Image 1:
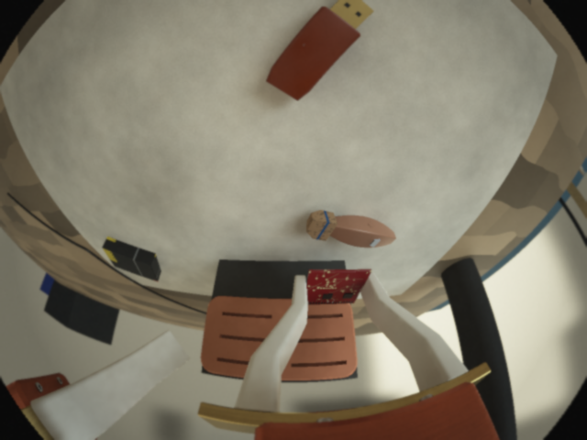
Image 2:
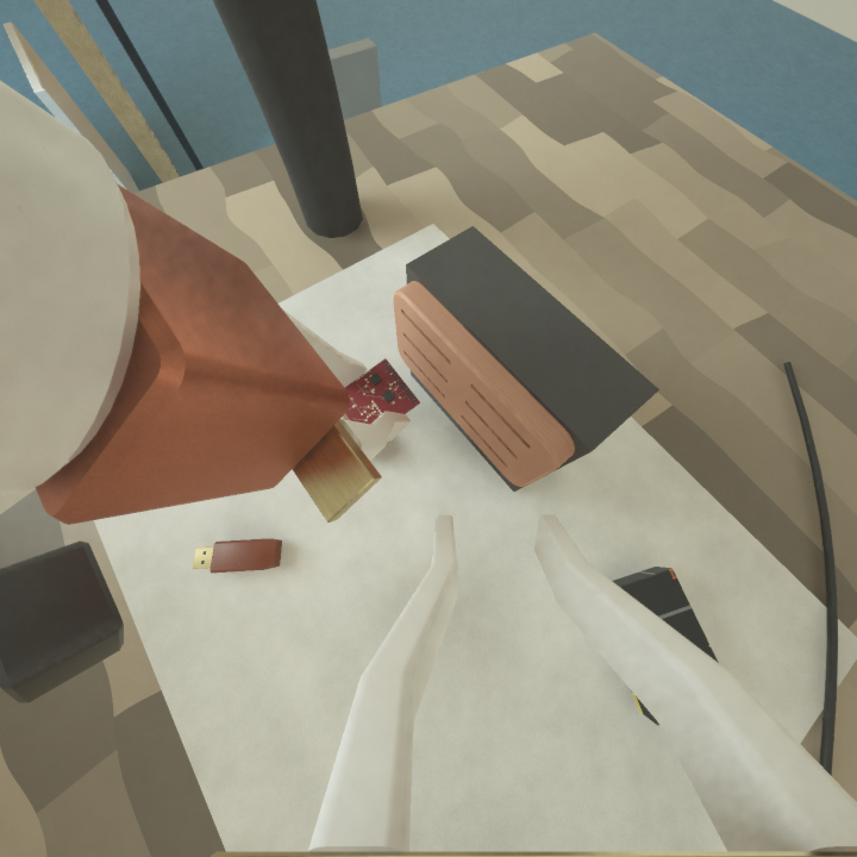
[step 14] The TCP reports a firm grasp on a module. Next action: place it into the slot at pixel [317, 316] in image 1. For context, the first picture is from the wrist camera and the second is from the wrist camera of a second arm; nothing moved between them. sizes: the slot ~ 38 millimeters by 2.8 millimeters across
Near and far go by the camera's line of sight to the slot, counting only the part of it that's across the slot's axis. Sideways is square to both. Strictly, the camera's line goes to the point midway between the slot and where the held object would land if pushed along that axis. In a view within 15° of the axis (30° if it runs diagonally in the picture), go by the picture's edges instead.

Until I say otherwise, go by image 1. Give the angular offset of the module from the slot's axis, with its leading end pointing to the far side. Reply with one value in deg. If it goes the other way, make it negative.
-10
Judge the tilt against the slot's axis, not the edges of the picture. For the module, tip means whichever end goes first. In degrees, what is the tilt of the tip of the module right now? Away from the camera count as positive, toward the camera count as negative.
-10°
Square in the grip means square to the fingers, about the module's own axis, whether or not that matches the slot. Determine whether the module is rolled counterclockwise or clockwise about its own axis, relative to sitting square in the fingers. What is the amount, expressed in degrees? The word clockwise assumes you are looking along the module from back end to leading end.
0°
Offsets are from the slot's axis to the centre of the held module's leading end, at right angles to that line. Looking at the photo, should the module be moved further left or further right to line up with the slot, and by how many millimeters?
Further left, 3.4 mm
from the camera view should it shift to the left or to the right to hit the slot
to the left
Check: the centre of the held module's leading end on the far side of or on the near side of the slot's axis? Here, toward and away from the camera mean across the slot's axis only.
Far side
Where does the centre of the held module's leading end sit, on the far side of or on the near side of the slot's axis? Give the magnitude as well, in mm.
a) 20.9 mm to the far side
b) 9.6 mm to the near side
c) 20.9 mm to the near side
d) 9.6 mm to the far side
d
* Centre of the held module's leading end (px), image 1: (329, 303)
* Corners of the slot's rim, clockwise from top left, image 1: (291, 315), (342, 313), (342, 317), (291, 318)
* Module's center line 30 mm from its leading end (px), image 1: (338, 280)
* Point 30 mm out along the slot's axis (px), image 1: (322, 304)
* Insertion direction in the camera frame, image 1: [0.00, 0.65, 0.76]
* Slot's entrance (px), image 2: (423, 373)
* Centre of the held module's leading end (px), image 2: (402, 380)
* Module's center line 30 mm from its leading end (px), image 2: (362, 409)
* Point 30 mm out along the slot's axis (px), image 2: (382, 402)
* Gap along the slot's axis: 10.3 mm
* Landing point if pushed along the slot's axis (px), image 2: (416, 371)
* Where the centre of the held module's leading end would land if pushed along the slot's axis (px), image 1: (327, 307)
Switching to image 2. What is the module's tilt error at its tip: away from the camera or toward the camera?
The tip is off by 10° toward the camera.
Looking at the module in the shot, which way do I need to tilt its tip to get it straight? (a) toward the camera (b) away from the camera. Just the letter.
b
